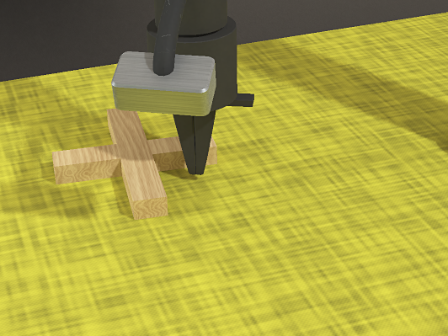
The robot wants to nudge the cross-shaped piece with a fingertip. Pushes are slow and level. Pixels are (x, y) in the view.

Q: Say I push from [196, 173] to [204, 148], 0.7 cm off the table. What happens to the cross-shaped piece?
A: It slides, and turns counterclockwise by about 15° (seen from above).
